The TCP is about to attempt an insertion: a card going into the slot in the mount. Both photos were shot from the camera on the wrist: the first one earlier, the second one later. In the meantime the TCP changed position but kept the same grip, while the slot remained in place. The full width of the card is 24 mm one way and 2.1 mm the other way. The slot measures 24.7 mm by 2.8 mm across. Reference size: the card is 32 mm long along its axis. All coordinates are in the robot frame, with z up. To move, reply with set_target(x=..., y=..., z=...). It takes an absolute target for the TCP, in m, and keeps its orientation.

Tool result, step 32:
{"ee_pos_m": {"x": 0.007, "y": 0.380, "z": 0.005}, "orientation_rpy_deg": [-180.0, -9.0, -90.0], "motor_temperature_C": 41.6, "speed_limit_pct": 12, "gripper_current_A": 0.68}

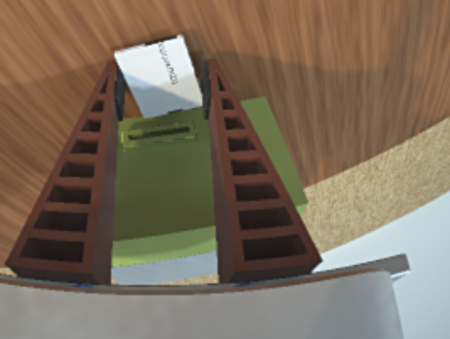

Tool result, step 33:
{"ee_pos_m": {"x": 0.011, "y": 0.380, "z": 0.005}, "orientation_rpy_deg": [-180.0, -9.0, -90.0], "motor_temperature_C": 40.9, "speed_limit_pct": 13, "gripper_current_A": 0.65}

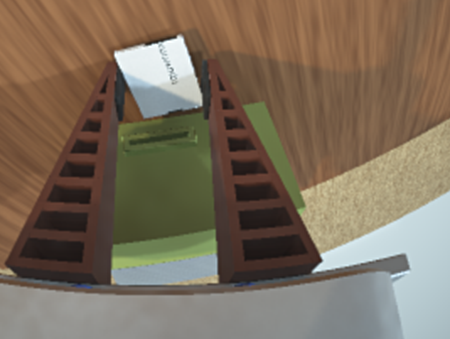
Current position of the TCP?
{"x": 0.011, "y": 0.380, "z": 0.005}
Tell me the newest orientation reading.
[-180.0, -9.0, -90.0]
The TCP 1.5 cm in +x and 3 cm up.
set_target(x=0.026, y=0.380, z=0.035)
